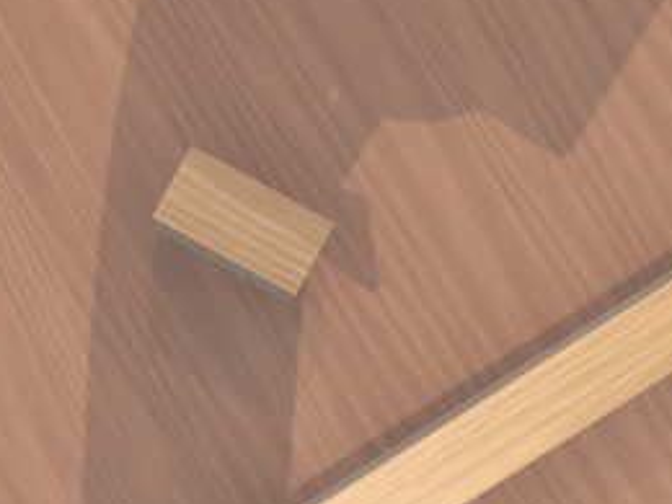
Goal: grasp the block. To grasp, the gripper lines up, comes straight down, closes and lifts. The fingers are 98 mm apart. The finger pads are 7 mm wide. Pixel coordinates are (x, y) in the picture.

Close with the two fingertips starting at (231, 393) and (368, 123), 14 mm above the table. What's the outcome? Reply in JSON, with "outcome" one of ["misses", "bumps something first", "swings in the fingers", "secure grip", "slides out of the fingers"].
{"outcome": "secure grip"}
